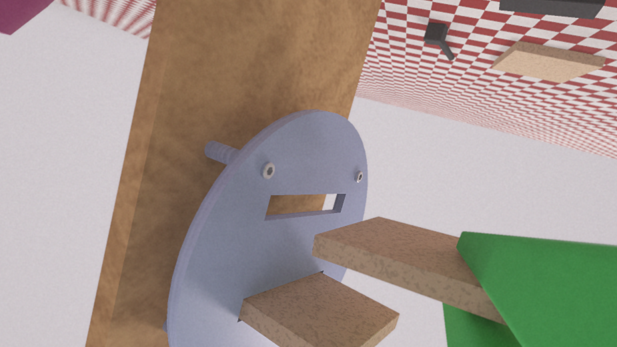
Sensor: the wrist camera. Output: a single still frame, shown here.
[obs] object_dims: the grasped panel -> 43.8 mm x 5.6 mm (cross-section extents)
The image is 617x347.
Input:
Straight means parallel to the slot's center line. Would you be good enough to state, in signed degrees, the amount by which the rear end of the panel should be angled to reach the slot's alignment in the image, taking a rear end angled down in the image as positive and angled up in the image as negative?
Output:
+6°
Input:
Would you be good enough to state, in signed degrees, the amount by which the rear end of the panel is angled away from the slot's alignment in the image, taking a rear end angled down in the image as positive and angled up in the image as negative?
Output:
-6°
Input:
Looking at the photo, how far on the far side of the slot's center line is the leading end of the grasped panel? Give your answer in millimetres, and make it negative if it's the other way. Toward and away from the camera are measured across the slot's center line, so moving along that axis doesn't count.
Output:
+3.8
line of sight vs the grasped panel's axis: 67°
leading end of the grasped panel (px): (349, 232)
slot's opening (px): (311, 205)
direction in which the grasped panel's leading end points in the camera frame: [-0.81, -0.18, 0.55]
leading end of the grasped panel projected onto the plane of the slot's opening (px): (312, 216)
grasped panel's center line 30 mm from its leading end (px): (452, 263)
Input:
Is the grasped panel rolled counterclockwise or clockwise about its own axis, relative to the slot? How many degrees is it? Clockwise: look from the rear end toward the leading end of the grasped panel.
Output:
counterclockwise, 3°
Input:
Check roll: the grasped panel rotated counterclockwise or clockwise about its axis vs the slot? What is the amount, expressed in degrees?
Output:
counterclockwise, 3°
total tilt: 6°
